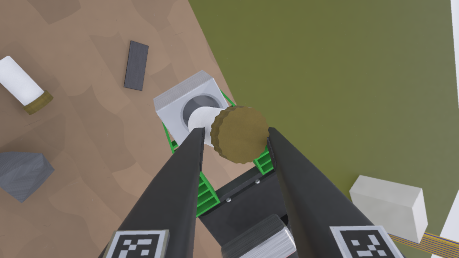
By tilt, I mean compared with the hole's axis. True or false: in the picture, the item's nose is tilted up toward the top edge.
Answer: False
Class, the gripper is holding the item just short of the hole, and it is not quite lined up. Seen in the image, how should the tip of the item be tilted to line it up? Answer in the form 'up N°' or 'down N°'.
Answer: up 10°
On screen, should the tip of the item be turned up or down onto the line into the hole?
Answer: up
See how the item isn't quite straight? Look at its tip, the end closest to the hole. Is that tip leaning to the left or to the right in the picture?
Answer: Left
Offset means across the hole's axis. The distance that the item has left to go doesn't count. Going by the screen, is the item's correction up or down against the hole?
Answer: The correction is up on the screen.
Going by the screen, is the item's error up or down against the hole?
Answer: The error is down on the screen.
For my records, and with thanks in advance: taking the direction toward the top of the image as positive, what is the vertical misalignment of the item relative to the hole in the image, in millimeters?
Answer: -4.8 mm
